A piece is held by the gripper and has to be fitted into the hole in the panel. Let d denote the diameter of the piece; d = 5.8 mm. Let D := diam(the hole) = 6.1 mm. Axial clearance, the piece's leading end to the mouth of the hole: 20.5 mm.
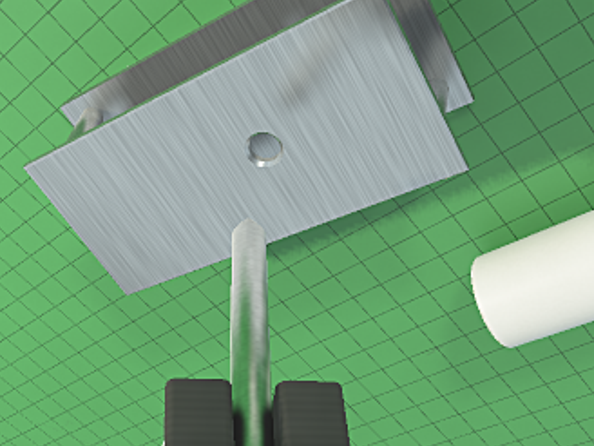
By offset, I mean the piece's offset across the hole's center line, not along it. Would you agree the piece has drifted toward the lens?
No

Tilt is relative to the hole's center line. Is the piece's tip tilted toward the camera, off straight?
No.

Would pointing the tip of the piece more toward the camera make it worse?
No

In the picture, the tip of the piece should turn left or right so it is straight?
right

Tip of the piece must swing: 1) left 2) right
2
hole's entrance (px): (263, 149)
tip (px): (248, 224)
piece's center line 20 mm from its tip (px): (249, 298)
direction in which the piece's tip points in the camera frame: [0.06, -0.72, 0.69]
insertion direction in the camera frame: [0.26, -0.73, 0.63]
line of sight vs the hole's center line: 34°
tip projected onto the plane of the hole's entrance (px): (269, 158)
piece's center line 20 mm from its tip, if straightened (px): (223, 300)
